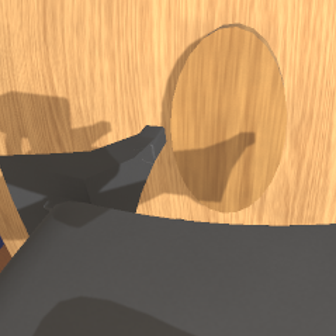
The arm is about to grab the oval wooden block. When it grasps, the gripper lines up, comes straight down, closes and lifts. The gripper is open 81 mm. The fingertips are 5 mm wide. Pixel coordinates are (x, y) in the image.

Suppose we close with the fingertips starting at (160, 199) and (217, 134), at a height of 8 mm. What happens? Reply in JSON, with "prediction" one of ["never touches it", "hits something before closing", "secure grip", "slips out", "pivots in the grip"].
{"prediction": "hits something before closing"}
